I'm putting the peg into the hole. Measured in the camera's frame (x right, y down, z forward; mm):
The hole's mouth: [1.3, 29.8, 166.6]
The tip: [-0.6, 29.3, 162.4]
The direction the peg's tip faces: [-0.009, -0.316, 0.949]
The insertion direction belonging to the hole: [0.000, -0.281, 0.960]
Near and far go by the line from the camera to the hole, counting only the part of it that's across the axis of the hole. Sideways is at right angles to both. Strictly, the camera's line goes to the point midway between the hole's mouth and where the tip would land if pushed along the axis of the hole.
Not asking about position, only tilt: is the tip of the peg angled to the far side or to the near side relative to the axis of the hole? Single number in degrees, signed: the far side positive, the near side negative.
-2
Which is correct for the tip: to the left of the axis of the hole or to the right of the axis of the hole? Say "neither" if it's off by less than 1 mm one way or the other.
left
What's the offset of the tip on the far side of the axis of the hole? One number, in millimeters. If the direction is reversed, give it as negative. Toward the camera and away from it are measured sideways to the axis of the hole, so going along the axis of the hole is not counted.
-1.8
